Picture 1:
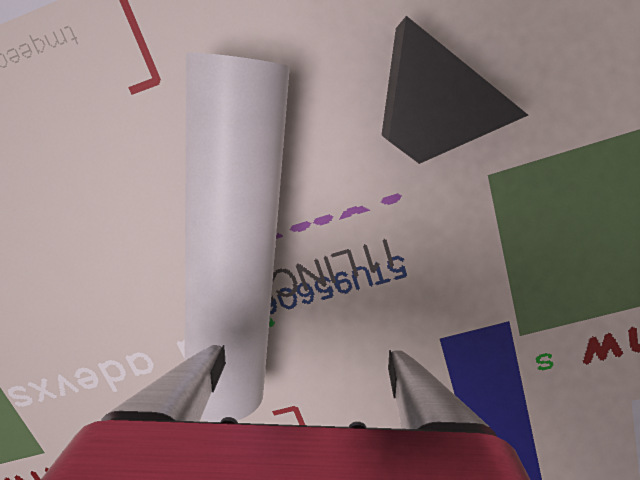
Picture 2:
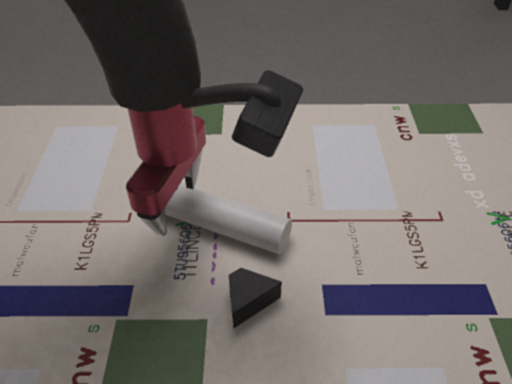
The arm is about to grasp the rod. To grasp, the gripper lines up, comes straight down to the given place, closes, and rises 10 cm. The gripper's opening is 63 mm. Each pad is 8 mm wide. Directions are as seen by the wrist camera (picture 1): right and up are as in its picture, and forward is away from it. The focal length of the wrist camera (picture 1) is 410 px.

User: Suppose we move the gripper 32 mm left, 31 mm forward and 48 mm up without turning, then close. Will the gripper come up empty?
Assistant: No

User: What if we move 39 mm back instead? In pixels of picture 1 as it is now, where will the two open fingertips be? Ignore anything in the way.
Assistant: (193, 392) and (411, 399)

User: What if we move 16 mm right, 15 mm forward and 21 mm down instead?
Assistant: (269, 393) and (419, 398)

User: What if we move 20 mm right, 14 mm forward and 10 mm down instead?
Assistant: (280, 369) and (431, 373)

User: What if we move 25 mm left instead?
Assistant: (160, 354) and (323, 359)
